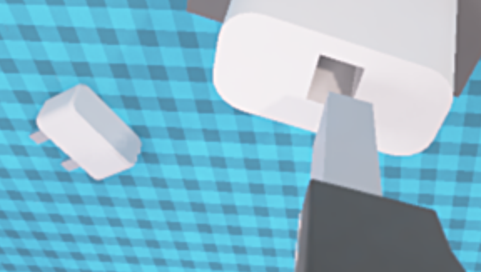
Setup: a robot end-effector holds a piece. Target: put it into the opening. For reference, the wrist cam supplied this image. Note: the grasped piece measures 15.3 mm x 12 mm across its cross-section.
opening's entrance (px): (334, 84)
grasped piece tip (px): (342, 124)
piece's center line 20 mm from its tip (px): (342, 154)
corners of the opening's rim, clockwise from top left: (319, 53), (365, 68), (348, 112), (305, 99)
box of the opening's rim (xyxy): [305, 53, 365, 112]
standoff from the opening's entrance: 21.6 mm
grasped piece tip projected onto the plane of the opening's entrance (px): (351, 72)
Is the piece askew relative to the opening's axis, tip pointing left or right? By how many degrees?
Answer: 3° left
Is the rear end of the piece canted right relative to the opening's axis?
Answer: yes
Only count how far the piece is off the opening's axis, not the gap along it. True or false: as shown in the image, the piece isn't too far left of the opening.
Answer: True
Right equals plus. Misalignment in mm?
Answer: 4.1 mm
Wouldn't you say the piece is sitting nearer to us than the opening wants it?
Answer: Yes
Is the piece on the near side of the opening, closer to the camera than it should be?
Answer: Yes
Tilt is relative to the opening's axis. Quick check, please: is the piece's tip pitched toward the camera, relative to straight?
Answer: No
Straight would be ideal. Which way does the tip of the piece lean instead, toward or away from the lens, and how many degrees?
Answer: Away from the lens, 22°
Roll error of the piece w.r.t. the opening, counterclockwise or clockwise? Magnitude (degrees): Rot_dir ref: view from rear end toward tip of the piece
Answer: 2° counterclockwise
